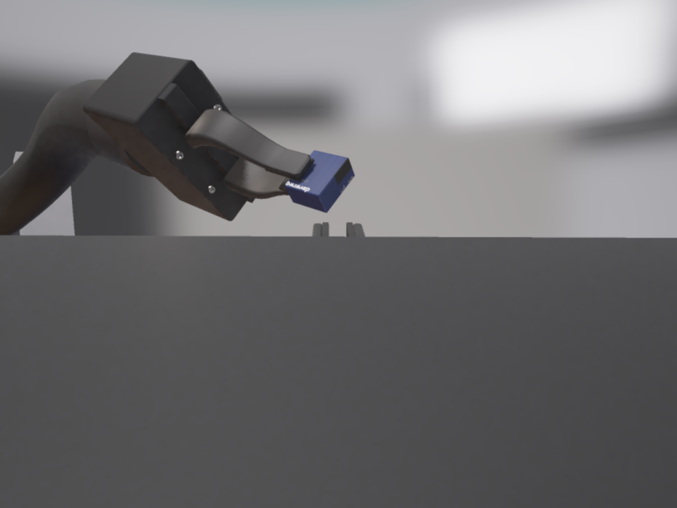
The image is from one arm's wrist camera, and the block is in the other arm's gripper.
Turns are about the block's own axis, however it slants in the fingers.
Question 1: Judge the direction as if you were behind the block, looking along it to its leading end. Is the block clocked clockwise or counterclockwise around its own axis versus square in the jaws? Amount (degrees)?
7° counterclockwise
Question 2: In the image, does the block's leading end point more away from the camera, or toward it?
Toward
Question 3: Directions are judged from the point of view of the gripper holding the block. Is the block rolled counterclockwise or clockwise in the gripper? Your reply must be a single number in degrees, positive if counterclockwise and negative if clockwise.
7
